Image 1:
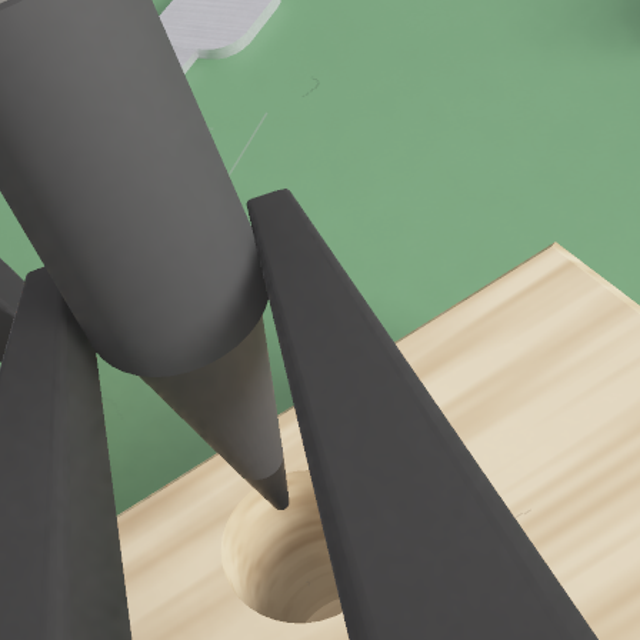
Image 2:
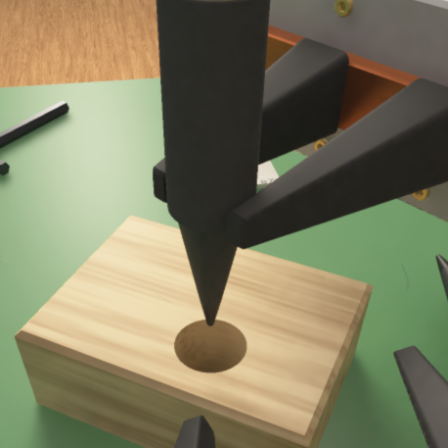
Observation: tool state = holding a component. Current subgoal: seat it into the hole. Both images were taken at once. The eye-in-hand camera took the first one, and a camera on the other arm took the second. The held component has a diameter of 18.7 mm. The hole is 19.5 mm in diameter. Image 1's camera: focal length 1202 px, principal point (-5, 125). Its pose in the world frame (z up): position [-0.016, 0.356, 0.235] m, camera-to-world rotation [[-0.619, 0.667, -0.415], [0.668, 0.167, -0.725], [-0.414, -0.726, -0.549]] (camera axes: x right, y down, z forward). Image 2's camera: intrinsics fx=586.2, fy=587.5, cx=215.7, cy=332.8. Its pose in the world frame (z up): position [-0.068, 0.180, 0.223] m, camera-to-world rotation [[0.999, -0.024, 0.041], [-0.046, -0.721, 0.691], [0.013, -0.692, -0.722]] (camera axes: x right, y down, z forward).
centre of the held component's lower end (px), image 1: (281, 502)
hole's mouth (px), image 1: (302, 543)
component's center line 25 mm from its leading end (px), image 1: (211, 366)
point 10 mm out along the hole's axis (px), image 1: (277, 495)
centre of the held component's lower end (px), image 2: (210, 323)
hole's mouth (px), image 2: (210, 344)
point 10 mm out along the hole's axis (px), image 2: (210, 318)
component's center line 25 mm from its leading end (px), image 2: (211, 245)
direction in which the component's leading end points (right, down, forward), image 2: [-0.01, 0.69, 0.72]
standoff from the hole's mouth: 8.2 mm
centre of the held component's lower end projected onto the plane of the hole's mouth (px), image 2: (210, 345)
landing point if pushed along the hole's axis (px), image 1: (301, 541)
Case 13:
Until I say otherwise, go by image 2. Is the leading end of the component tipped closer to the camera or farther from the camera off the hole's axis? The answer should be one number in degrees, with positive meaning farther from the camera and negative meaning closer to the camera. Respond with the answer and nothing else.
0
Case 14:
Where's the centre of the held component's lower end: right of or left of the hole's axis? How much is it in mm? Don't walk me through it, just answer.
0.1 mm left
